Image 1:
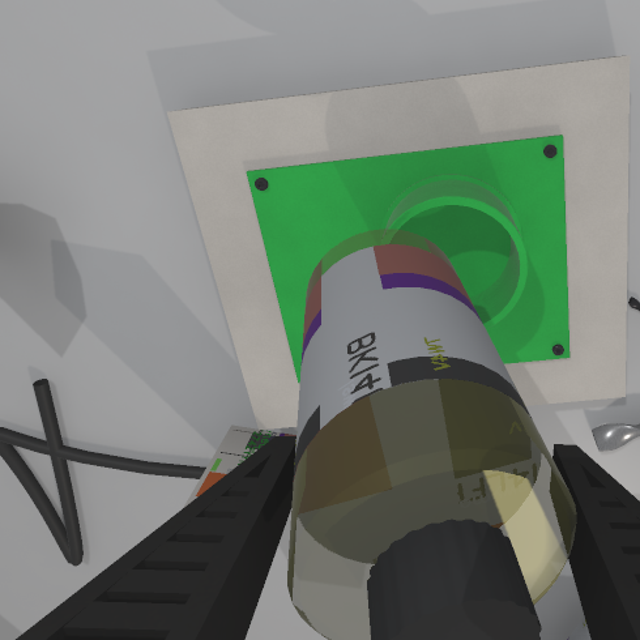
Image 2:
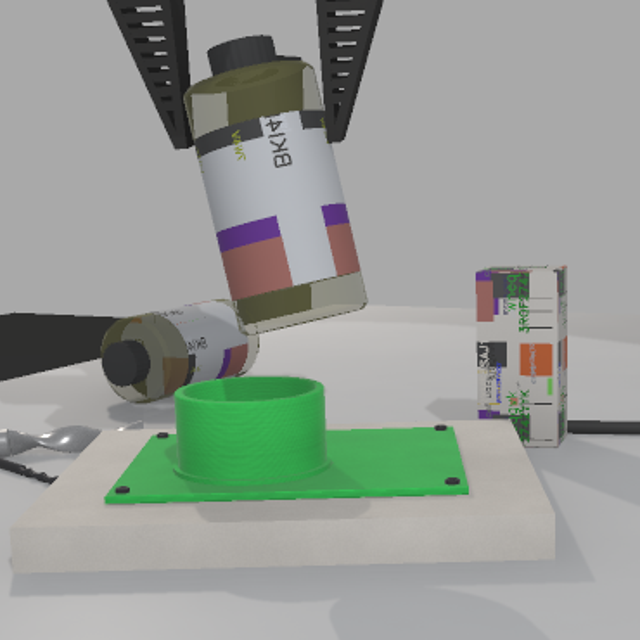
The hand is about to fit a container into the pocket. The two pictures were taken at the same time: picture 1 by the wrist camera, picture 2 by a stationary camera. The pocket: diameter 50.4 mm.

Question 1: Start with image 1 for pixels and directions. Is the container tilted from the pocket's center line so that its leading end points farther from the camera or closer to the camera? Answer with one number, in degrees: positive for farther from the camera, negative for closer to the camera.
-3
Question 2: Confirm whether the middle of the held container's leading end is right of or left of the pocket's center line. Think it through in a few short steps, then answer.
Leading end at (383, 296), pocket at (451, 270)
Gap along the axis ≈ 25.0 mm
Pushed straight in, it lands at (391, 267)
Its miss has a component of 60.8 px left
Scale that way ≈ 2.71 px/mm
Offset = 60.8 / 2.71 = 22.4 mm
Final answer: Left
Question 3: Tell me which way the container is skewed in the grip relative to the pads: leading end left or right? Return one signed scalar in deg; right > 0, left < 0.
-12
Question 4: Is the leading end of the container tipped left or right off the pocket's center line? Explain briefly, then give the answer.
Leading end at (383, 296)
50 mm back along its center line: (406, 401)
If it were straight, that would be at (360, 390)
The difference has a component of 46.3 px right
At about 4.31 px/mm, that's 46.3 / 4.31 = 10.7 mm
Its tail end leans asin(10.7 / 50) = 12° that way, so its leading end points left
Final answer: Left
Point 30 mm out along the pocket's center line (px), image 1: (453, 307)
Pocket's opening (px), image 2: (249, 388)
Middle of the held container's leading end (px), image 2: (305, 322)
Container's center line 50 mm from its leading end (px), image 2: (273, 188)
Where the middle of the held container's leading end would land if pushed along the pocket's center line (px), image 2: (307, 388)
